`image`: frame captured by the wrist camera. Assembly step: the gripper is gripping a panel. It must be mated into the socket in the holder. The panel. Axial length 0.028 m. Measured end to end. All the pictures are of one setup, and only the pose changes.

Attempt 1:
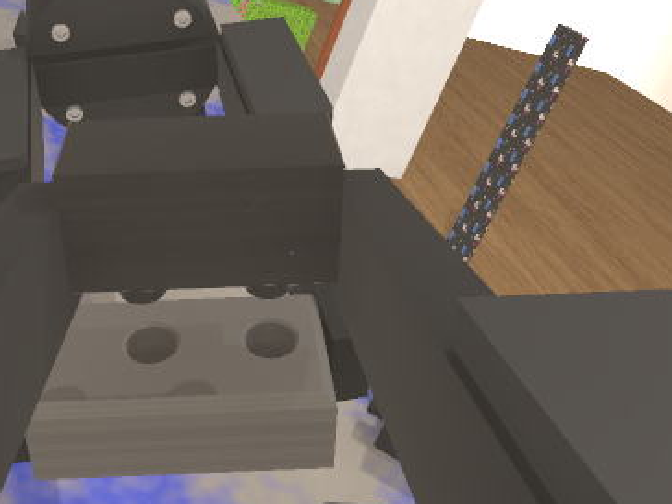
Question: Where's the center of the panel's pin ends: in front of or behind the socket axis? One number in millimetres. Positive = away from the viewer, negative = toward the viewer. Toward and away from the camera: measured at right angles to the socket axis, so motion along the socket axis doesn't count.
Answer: -0.1
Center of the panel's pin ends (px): [205, 288]
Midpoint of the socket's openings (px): [210, 339]
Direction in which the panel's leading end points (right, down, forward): [0.03, 0.86, 0.50]

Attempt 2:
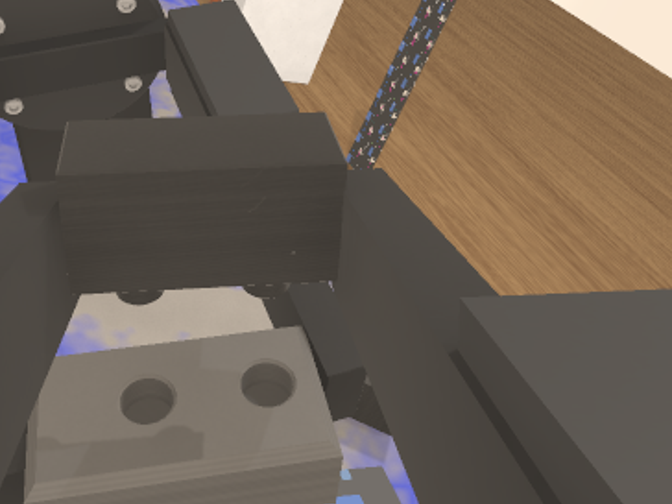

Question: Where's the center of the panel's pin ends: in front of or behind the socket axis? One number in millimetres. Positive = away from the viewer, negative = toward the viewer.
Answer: 8.1
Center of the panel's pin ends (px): [203, 288]
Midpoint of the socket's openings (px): [207, 390]
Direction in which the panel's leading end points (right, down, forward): [0.00, 0.87, 0.50]

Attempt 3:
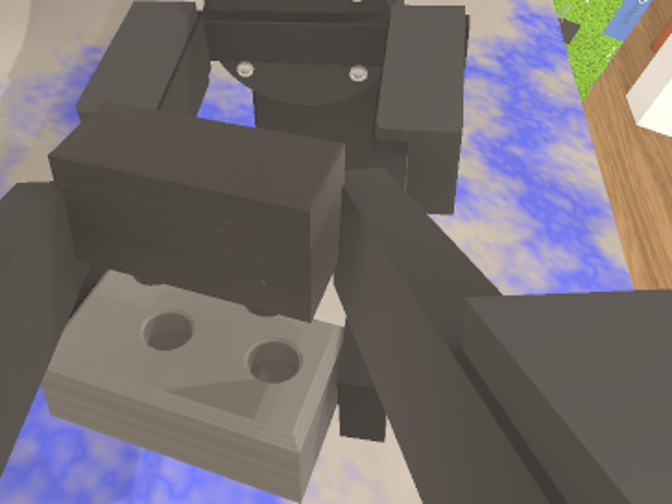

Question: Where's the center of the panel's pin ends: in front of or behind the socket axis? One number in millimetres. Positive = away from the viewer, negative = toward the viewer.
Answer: 0.0
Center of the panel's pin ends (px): [209, 285]
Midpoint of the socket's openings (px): [219, 344]
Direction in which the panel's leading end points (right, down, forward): [0.07, 0.81, 0.58]

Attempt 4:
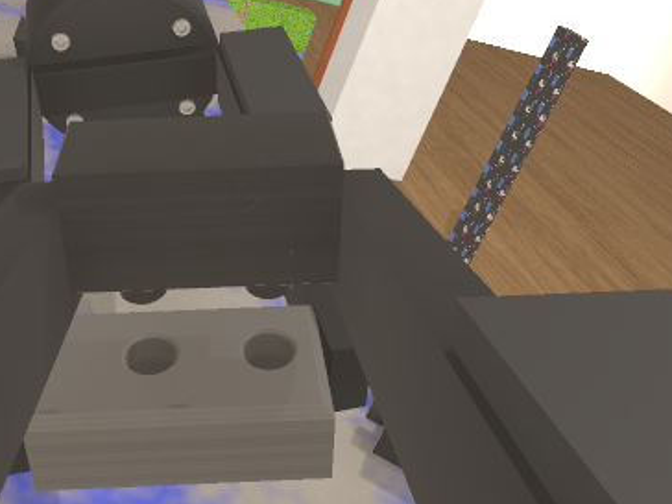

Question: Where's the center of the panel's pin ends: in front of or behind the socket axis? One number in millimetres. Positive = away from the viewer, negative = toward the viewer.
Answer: 0.0
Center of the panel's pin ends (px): [206, 288]
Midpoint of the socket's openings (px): [209, 351]
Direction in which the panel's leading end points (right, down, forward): [0.03, 0.87, 0.50]

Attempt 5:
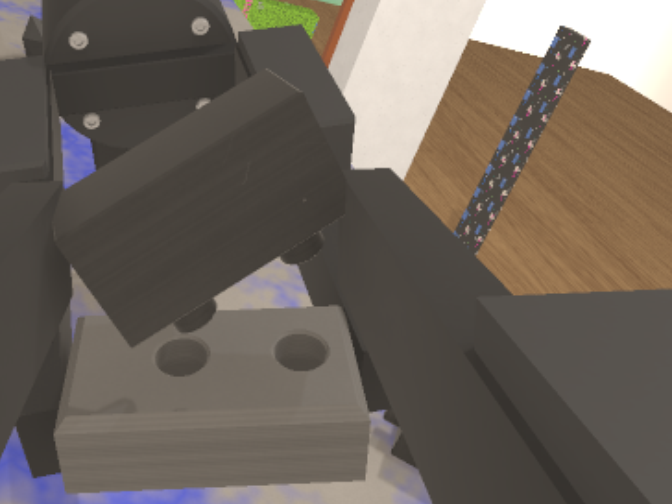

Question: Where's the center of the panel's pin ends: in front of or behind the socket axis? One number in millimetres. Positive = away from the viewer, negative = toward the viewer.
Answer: 0.9
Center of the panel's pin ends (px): [250, 283]
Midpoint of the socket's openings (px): [240, 352]
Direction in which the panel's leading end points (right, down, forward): [0.45, 0.79, 0.41]

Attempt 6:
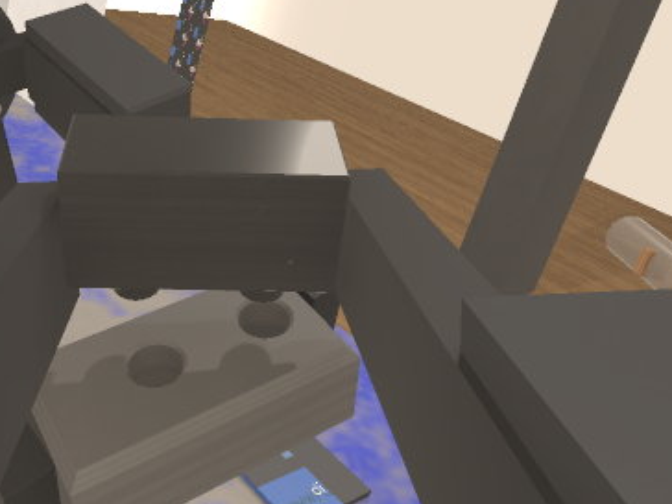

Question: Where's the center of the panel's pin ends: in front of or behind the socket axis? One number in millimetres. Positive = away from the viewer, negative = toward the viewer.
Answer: 4.8
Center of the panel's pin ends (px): [199, 287]
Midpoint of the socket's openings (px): [211, 339]
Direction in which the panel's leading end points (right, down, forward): [-0.05, 0.84, 0.54]

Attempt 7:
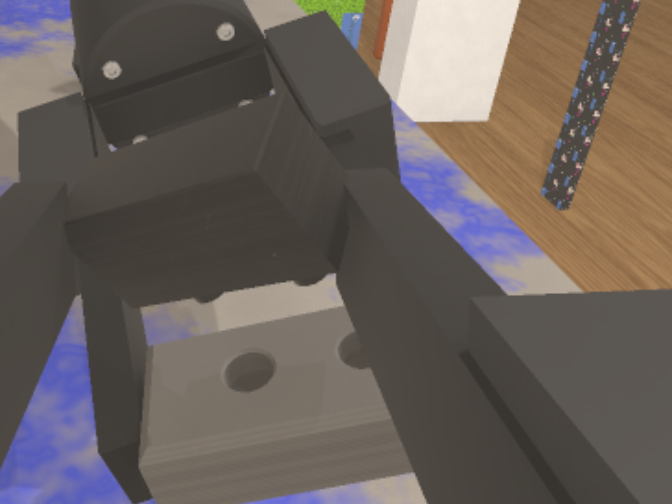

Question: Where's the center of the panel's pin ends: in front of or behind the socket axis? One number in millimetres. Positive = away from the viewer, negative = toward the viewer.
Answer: 1.8
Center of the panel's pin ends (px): [262, 277]
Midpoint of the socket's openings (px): [305, 358]
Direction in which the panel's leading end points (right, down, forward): [0.56, 0.68, 0.47]

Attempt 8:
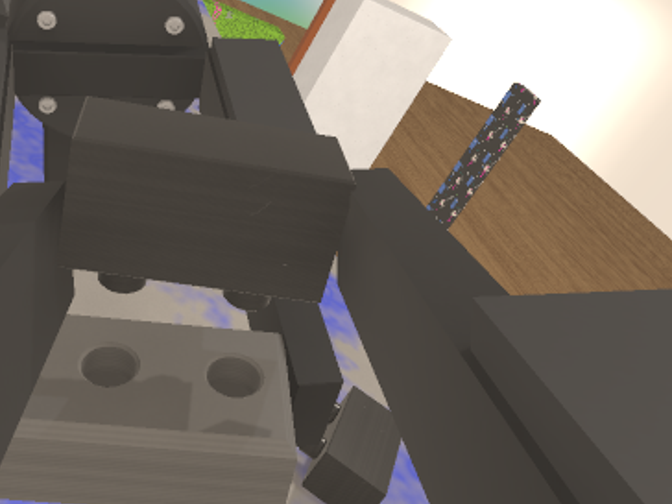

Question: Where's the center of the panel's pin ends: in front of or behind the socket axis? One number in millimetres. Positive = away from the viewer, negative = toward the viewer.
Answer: 6.3
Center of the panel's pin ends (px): [184, 290]
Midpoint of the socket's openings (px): [172, 369]
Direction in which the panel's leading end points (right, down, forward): [-0.19, 0.89, 0.42]
